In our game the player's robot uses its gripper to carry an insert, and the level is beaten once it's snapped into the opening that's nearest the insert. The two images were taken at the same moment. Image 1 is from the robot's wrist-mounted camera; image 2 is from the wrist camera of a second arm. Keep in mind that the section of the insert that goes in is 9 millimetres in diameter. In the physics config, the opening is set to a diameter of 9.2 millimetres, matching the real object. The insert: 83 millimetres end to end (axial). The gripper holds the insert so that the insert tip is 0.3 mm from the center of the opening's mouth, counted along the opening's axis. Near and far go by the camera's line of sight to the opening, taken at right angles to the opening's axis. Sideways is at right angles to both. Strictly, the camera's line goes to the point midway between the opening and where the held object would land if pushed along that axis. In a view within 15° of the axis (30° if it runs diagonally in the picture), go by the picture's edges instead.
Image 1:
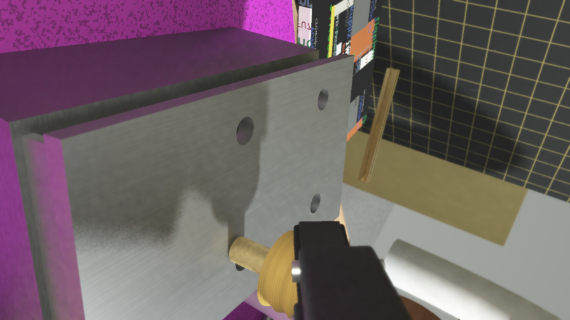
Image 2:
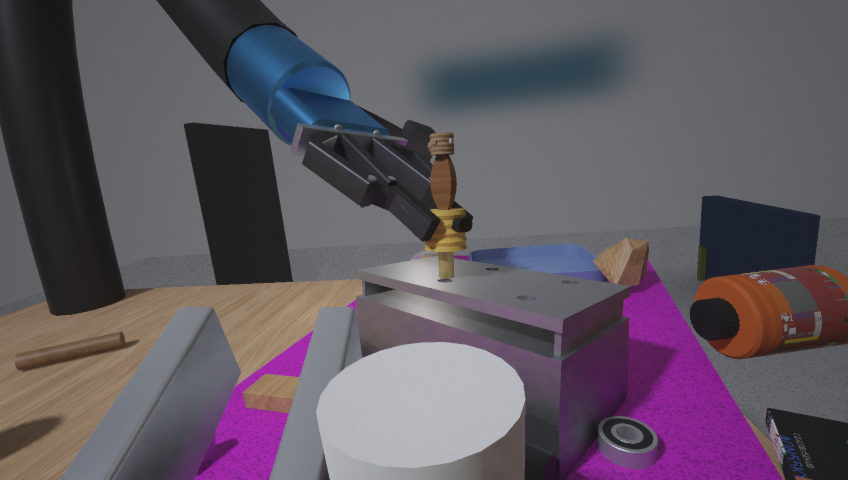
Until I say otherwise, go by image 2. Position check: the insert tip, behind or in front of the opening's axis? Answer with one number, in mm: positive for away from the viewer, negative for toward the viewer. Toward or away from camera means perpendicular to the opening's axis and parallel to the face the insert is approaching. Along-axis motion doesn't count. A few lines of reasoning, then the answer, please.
Image 2: tip at [446, 277], opening at [445, 280]
Image 1: tip at [236, 248], opening at [243, 258]
Let g be the gap along the axis, d the offset away from image 2's camera, and s the offset to the right in image 2
s ≈ 0.9 mm
In image 2 it looks 2.0 mm out along the axis: 0.97 g + 0.23 d = 2.0
In image 1 it looks -3.3 mm out along the axis: 0.87 g - 0.48 d + 0.08 s = -3.3
Solving: g = 0.3 mm, d = 7.5 mm
Answer: 7.5

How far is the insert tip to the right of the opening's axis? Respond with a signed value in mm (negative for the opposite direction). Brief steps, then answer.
Tip at [446, 277], opening at [445, 280]
Gap along the axis ≈ 0.3 mm
Pushed straight in, it lands at [446, 277]
Its miss has a component of 1.6 px to the right
Scale that way ≈ 1.71 px/mm
Offset = 1.6 / 1.71 = 0.9 mm
Answer: 0.9

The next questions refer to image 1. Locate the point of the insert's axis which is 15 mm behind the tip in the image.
[274, 265]

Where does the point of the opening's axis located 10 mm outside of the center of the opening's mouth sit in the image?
[267, 267]

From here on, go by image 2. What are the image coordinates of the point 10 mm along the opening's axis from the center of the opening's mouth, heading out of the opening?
[445, 263]

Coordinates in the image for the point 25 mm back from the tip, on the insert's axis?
[445, 235]

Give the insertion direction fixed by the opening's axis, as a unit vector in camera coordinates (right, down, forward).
[0.00, 0.99, 0.13]

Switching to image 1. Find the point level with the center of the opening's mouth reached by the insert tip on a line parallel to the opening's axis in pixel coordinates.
[236, 248]

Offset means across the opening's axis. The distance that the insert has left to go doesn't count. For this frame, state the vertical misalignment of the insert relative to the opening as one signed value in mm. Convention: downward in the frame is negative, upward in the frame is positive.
+2.2 mm

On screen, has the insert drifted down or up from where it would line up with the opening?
Up
